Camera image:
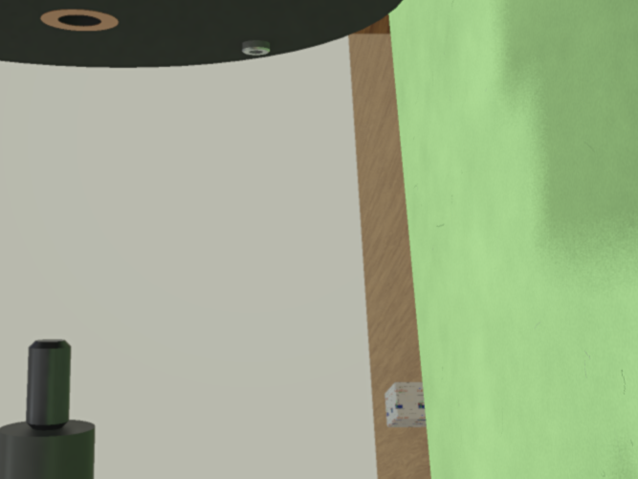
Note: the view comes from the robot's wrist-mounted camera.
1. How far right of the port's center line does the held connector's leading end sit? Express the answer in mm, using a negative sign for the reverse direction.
-3
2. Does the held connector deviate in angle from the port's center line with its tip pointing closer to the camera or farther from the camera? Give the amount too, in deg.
0°
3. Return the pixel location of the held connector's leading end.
(50, 340)
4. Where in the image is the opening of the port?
(79, 20)
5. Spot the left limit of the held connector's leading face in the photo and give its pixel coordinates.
(35, 340)
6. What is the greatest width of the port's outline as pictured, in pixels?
44 px
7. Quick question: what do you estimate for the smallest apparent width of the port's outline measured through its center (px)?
12 px
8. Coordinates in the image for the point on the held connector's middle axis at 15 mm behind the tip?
(46, 459)
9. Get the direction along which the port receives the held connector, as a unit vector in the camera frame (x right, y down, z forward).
[0.00, -0.99, 0.14]
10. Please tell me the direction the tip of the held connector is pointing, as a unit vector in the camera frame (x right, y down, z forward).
[0.00, -0.99, 0.14]
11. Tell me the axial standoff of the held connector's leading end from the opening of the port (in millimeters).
43 mm
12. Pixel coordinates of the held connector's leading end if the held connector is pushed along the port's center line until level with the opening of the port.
(60, 20)
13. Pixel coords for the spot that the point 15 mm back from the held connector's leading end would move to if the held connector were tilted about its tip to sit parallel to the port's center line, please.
(46, 459)
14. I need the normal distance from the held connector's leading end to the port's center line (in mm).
3 mm
